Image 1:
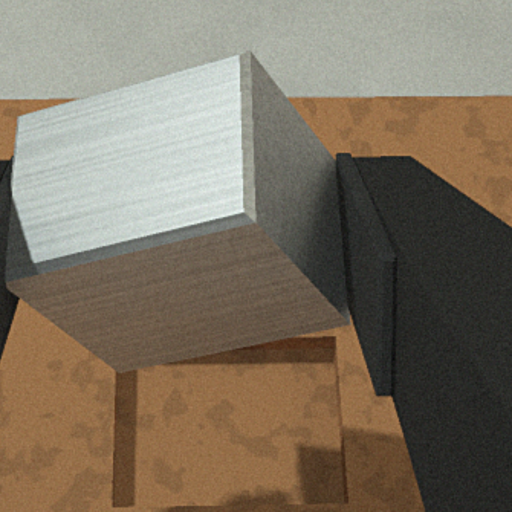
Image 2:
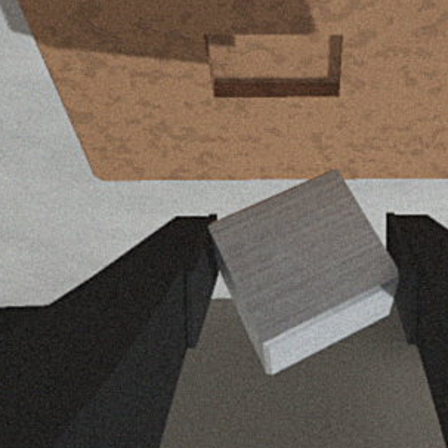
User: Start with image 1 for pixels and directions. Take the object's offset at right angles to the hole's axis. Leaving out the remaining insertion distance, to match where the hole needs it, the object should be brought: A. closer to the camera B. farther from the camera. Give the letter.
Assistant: A

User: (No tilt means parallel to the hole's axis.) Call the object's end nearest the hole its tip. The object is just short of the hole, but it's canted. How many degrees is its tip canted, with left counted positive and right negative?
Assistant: -26°

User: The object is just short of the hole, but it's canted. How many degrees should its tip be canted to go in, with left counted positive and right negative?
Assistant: +26°

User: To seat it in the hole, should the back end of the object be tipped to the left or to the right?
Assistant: right

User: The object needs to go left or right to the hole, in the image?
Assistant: Right
